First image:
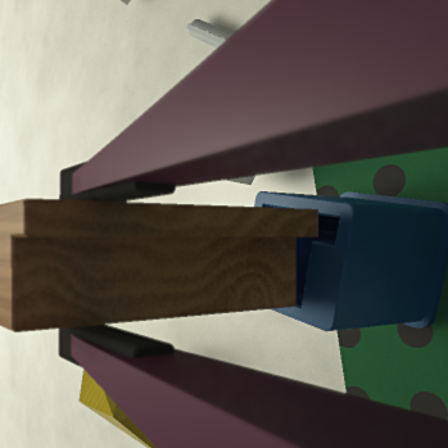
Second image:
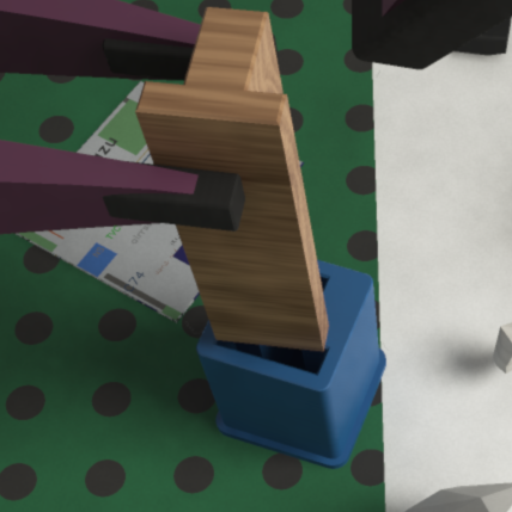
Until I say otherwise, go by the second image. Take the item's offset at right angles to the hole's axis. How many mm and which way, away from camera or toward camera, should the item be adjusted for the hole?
1 mm toward the camera.
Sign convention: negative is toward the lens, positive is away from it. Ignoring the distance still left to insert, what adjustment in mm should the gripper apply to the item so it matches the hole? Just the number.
-1
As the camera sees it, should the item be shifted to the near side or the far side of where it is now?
the near side
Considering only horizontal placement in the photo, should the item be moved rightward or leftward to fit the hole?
It should be moved rightward.
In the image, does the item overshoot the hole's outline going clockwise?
No.
